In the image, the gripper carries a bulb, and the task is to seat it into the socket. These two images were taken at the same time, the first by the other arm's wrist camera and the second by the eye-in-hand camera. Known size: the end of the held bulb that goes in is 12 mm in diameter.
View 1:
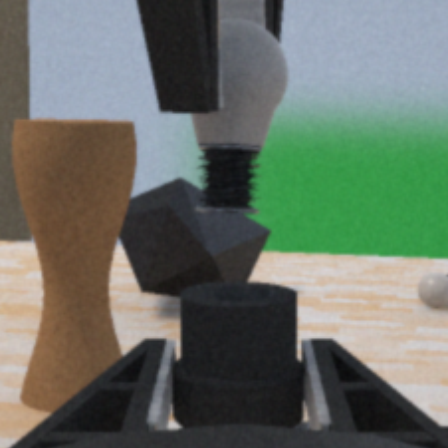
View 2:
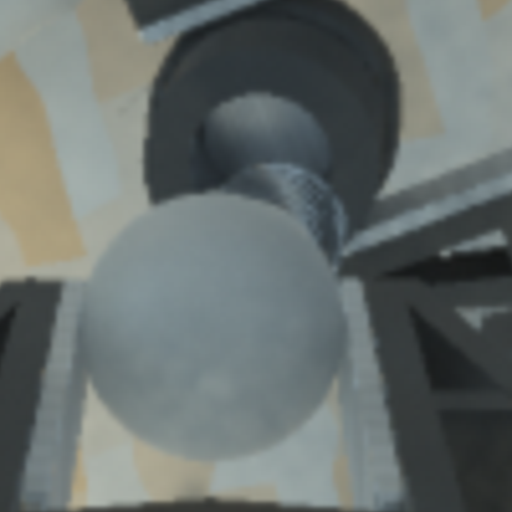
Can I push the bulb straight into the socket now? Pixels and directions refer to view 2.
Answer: Not yet. Tilt the bulb's rear end 6.9° right and 2.2° to the near side, pivoting on its leading end. Move the bulb 3.1 mm left. Then guide it straight in.
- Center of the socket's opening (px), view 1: (238, 293)
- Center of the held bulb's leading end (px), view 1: (227, 212)
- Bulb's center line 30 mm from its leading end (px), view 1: (234, 45)
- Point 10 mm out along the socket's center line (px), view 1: (238, 239)
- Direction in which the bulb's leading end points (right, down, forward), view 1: [-0.05, 1.00, 0.02]
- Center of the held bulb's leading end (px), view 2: (280, 226)
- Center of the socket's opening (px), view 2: (260, 164)
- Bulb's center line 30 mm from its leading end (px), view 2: (195, 352)
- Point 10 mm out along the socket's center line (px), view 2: (250, 196)
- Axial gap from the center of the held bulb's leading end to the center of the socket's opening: 15.3 mm
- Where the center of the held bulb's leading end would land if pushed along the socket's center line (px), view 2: (293, 176)
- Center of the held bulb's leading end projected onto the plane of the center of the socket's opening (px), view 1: (227, 296)
